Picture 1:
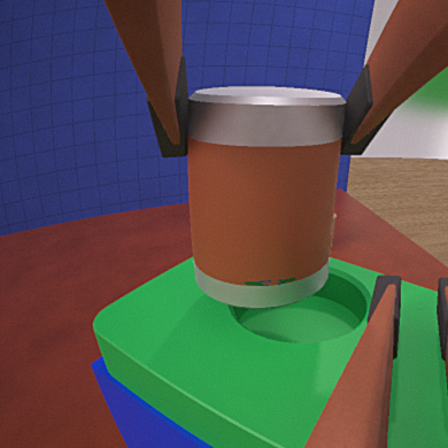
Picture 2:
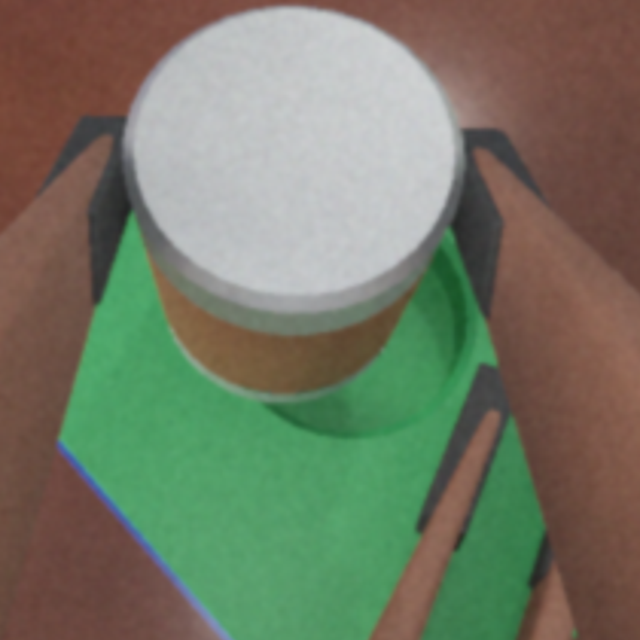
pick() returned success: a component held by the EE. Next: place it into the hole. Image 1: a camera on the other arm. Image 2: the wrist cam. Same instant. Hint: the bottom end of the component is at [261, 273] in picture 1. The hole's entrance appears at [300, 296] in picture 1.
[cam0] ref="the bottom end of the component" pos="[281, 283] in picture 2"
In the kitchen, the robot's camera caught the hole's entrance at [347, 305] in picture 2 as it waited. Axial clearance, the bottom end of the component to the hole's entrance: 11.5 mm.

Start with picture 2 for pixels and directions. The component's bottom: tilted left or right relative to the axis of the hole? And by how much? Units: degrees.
0.0 degrees

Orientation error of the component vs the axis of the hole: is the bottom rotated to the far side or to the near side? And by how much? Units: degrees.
0.0 degrees

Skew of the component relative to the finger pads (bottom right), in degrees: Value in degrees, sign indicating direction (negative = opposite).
0.0
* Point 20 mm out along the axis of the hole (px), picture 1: [301, 253]
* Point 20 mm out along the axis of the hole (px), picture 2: [356, 277]
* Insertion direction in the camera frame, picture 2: [-0.02, 0.43, 0.90]
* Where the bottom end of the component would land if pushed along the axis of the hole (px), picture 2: [280, 299]
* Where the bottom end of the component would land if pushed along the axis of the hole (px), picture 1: [262, 298]
